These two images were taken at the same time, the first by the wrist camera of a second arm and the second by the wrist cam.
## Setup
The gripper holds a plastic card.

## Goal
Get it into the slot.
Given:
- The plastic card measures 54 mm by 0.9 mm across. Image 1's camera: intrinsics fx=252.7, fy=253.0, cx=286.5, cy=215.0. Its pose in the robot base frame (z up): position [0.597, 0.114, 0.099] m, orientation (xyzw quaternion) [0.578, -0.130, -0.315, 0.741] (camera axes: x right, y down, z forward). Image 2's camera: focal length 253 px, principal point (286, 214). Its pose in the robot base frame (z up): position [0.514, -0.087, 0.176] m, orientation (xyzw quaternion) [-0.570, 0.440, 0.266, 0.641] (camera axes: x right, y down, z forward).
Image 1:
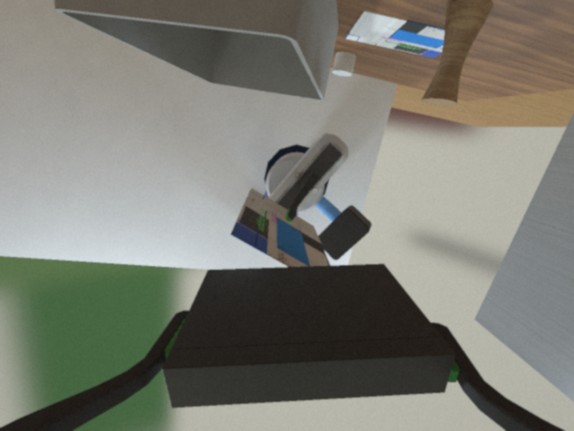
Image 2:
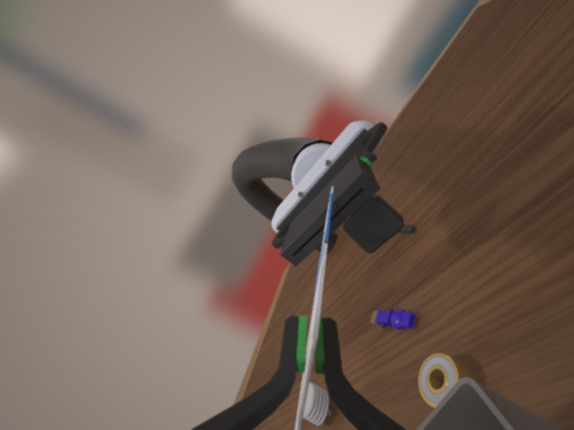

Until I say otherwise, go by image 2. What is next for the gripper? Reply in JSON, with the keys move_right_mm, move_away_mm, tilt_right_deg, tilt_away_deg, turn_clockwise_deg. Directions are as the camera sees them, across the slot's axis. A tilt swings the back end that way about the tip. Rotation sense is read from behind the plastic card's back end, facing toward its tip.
{"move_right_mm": -0.2, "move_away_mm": -3.1, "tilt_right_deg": 1, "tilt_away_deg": 1, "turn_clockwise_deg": 34}
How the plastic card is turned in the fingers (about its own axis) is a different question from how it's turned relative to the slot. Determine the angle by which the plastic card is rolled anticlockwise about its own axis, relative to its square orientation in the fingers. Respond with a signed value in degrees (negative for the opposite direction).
-6
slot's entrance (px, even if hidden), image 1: (297, 280)
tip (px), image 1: (289, 267)
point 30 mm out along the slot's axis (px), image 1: (291, 245)
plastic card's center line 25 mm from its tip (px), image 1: (287, 241)
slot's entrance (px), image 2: (325, 225)
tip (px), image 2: (324, 236)
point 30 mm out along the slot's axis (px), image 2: (322, 256)
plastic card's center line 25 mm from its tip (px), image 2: (320, 263)
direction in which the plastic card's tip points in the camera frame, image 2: [0.20, -0.40, 0.90]
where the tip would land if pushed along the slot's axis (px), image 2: (325, 230)
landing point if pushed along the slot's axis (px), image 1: (290, 275)
